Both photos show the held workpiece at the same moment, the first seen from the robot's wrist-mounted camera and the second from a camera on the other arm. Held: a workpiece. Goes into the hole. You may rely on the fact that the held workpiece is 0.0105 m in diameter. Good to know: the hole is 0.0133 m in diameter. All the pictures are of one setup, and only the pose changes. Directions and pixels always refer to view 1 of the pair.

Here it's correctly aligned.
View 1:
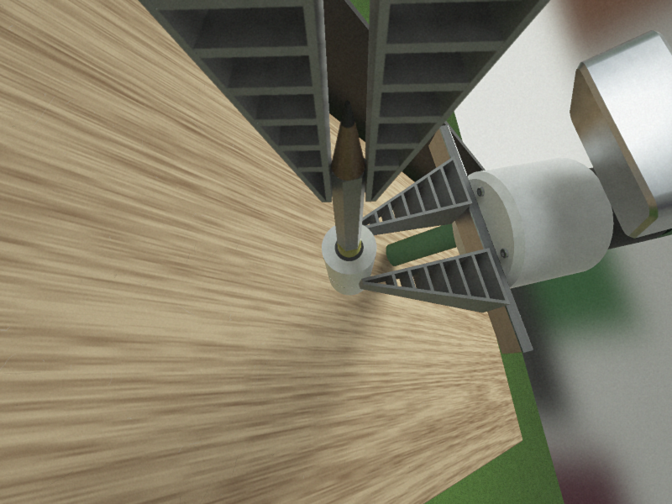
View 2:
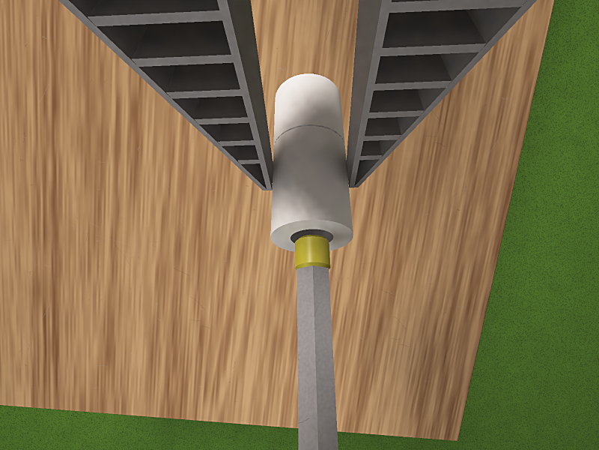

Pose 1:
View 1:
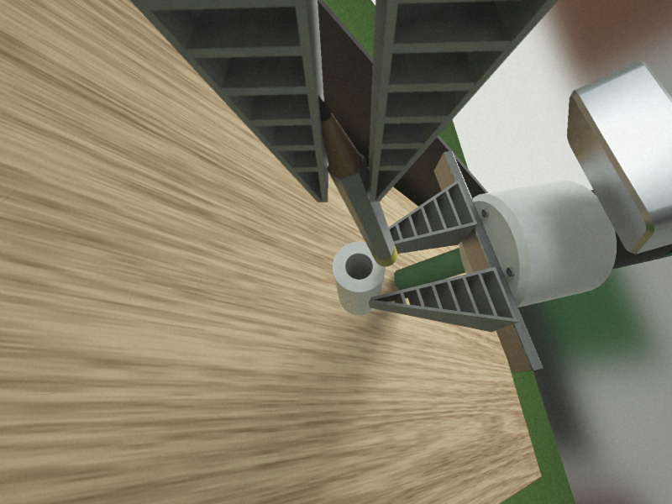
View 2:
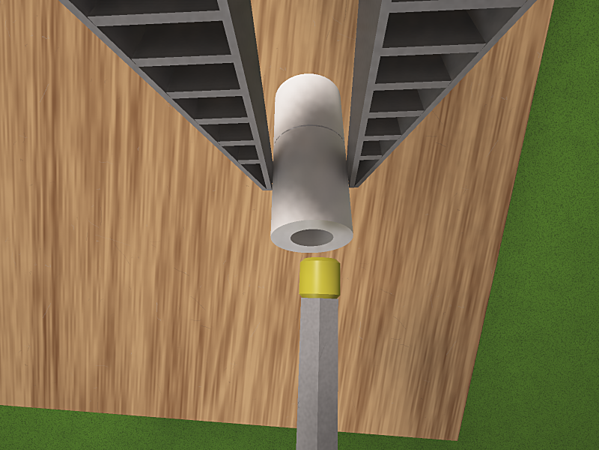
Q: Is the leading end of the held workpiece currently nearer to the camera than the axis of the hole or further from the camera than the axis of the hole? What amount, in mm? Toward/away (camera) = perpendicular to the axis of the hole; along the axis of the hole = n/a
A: 2.3 mm further
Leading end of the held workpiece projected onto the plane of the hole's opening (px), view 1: [384, 264]

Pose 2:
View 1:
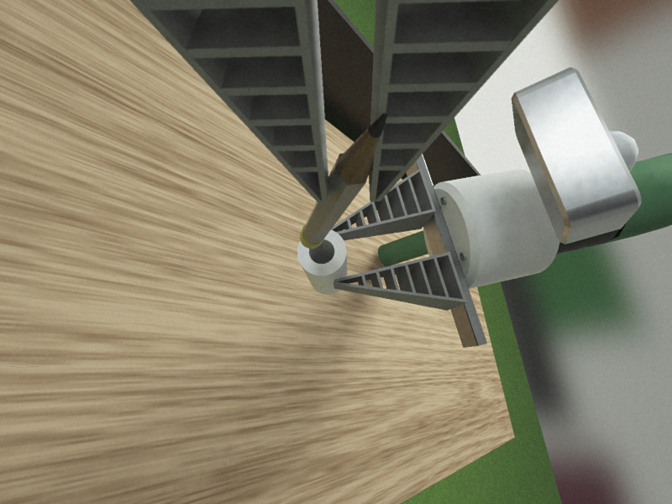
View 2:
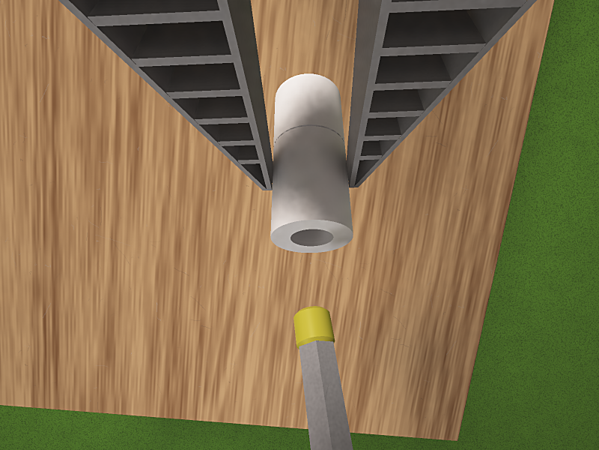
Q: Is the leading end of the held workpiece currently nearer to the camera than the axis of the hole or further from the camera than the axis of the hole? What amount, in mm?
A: 1.0 mm further
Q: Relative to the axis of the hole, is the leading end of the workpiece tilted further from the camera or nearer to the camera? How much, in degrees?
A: 8° further
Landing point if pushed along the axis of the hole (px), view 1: [315, 251]

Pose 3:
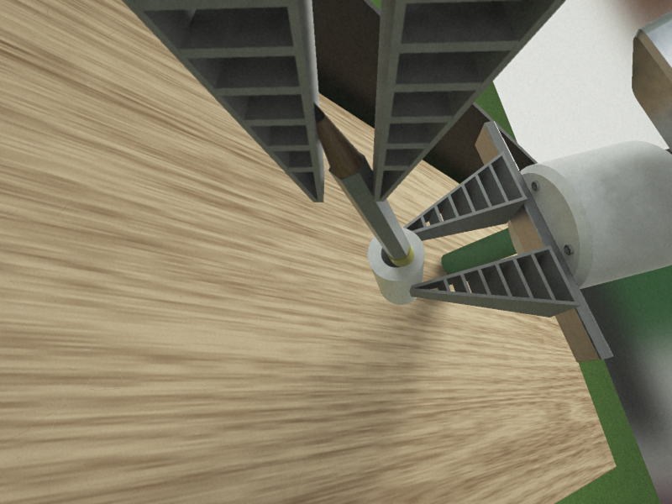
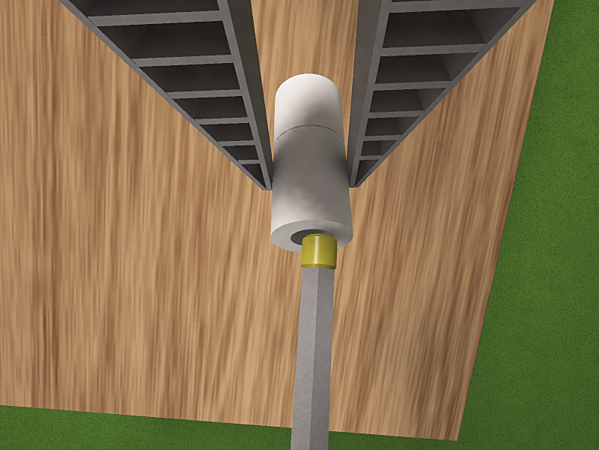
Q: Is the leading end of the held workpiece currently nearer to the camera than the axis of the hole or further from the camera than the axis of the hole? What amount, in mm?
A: 2.0 mm nearer
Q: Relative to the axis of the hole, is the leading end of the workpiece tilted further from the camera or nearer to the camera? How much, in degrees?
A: 3° nearer
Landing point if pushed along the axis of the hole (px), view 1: [402, 256]

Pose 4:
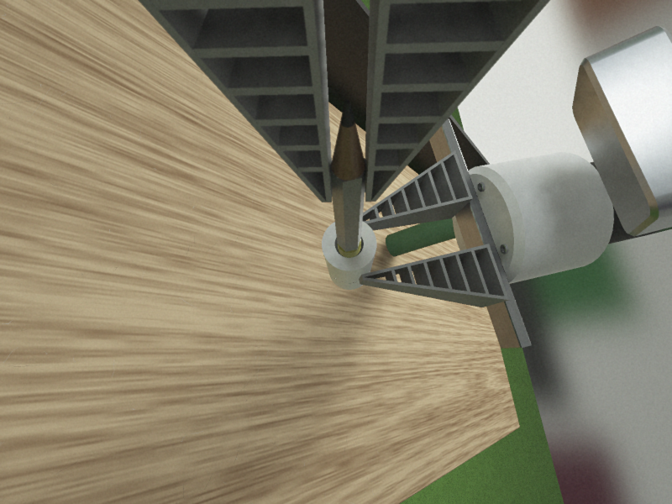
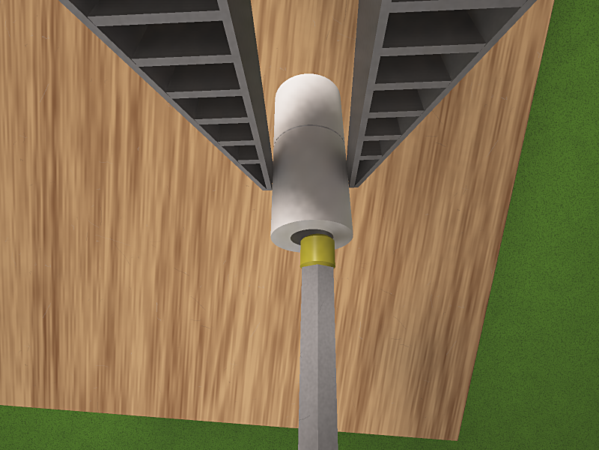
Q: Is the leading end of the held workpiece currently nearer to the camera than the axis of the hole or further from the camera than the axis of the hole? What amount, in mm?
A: 1.8 mm nearer
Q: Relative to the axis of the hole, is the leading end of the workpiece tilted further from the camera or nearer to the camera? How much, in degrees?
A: 2° nearer
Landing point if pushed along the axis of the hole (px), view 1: [349, 247]
